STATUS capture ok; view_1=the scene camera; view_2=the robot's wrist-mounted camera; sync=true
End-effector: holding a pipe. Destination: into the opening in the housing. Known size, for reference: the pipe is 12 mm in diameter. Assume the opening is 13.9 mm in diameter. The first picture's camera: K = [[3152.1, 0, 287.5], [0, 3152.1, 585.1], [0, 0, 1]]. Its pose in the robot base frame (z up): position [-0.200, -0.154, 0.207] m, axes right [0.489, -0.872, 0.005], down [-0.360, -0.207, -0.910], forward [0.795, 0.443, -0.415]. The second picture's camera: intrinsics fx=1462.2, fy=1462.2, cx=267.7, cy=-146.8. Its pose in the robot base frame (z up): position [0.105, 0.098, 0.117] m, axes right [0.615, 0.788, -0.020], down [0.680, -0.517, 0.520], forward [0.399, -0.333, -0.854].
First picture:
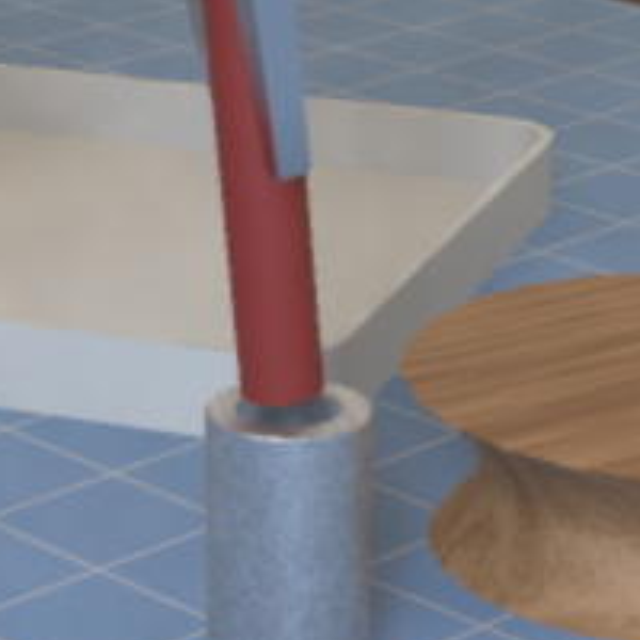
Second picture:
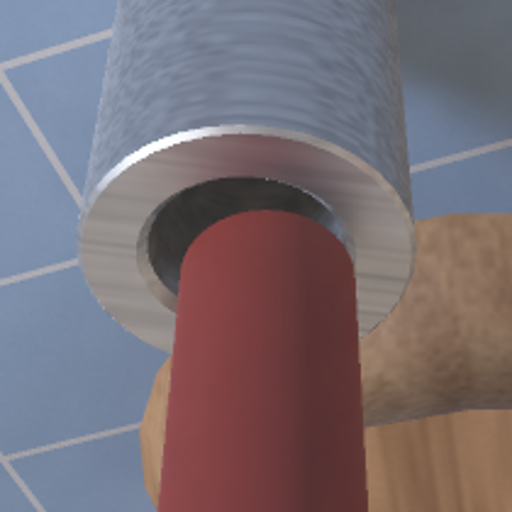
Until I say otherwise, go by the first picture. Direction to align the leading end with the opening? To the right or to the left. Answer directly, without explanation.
right
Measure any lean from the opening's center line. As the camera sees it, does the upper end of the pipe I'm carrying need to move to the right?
Yes
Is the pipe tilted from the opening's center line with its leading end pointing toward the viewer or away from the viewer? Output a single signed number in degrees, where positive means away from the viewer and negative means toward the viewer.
2
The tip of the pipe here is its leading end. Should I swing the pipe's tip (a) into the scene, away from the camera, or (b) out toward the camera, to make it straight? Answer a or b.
b
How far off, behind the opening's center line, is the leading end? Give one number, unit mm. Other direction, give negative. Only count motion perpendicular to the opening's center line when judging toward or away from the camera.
1.3
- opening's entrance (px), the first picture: (289, 407)
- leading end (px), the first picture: (282, 389)
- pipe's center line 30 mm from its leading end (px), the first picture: (264, 187)
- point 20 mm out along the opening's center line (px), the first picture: (290, 273)
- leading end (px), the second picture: (267, 279)
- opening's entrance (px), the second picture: (245, 258)
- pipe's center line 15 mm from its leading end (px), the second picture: (264, 456)
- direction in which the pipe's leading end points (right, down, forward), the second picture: [0.01, -0.44, 0.90]
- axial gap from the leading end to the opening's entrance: 2.3 mm
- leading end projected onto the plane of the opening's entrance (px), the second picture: (268, 254)
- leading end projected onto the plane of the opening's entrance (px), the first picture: (282, 404)
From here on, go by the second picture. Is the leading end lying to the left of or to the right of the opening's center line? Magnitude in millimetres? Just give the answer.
right, 1.6 mm
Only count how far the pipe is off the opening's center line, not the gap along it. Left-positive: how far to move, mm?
1.6 mm
